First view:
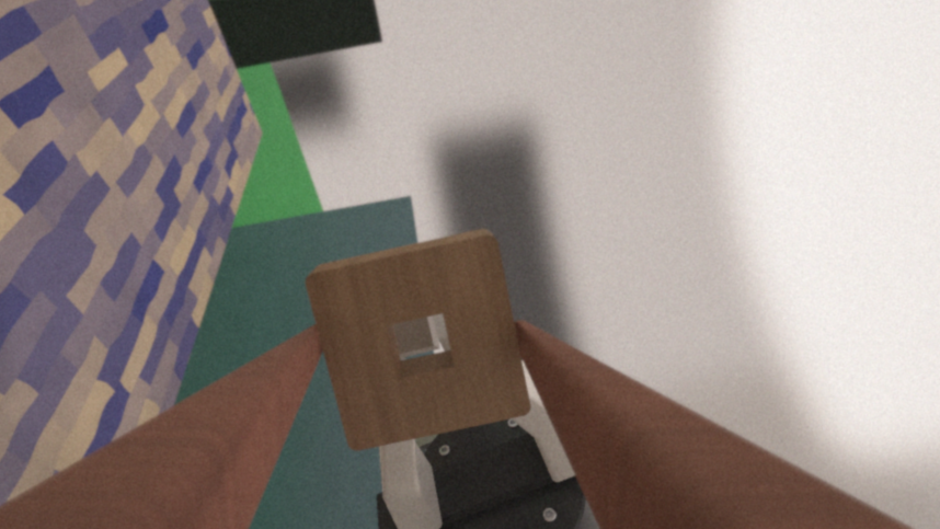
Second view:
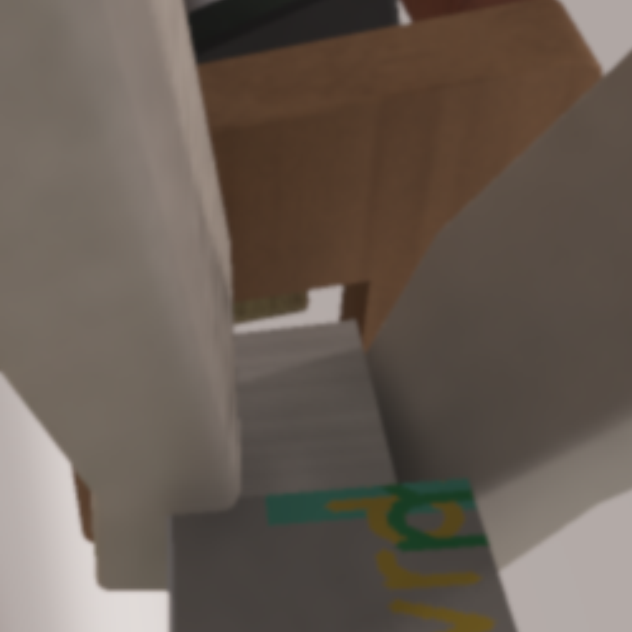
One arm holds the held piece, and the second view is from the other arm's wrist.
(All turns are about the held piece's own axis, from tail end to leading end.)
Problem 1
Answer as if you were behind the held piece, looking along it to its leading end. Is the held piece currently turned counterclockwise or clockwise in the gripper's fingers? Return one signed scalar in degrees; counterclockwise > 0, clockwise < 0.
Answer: 12

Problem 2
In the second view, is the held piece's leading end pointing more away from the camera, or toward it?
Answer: Toward

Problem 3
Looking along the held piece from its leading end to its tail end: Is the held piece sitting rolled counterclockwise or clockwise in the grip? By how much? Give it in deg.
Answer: 12° clockwise

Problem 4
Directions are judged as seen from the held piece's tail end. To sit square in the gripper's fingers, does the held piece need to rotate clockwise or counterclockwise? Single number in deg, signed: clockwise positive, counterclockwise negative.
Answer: 12
